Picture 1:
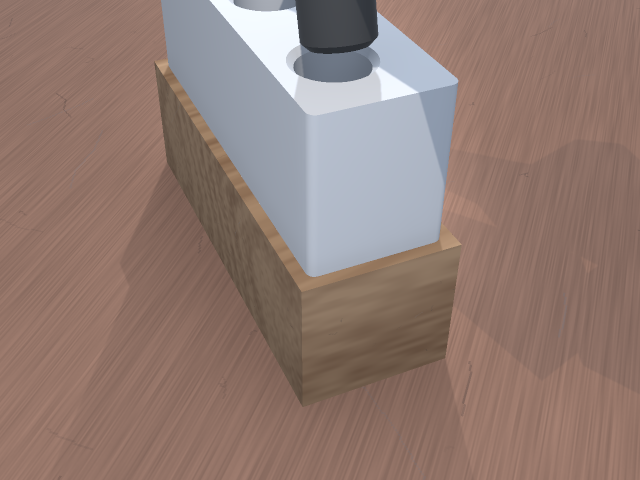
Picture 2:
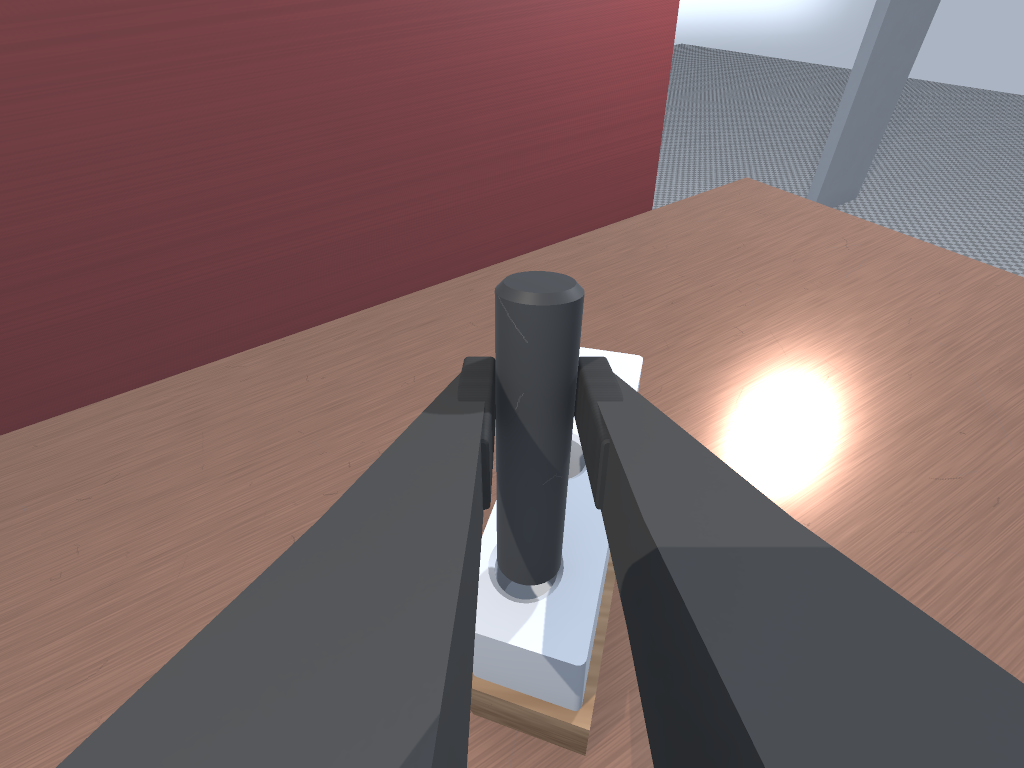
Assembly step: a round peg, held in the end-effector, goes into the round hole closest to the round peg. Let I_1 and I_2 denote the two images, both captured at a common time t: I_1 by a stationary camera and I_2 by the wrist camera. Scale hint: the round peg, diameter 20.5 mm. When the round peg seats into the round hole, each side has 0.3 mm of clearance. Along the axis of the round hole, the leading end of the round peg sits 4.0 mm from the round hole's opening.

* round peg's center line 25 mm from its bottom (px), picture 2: (531, 504)
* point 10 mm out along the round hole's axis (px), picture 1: (333, 24)
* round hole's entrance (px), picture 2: (525, 564)
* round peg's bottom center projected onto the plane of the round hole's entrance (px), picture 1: (339, 59)
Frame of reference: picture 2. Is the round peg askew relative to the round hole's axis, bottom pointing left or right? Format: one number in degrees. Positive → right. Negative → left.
-6
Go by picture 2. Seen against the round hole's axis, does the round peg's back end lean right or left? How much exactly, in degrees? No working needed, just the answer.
6° right
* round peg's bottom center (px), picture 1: (339, 46)
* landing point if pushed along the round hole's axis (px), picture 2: (529, 567)
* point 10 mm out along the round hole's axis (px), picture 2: (524, 550)
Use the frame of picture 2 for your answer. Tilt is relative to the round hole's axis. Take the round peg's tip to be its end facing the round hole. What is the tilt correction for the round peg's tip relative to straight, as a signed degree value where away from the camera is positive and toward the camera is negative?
+14°
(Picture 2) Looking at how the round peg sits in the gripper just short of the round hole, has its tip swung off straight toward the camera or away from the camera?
Its tip has swung 14° toward the camera.
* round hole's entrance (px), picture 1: (333, 59)
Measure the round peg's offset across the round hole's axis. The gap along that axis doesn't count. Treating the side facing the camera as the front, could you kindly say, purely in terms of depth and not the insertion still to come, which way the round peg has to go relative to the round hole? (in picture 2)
Toward the back
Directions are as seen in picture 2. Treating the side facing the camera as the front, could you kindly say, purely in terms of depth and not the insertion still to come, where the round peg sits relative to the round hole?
In front of it
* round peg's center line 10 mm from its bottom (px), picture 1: (336, 7)
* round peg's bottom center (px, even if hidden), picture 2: (528, 562)
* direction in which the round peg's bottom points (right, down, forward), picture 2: [-0.01, 0.87, 0.49]
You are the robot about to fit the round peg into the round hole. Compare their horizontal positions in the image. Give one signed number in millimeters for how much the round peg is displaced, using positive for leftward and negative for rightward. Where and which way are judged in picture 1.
-1.6 mm
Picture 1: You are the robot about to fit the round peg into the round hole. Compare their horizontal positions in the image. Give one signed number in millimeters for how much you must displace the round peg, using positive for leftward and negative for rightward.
+1.6 mm
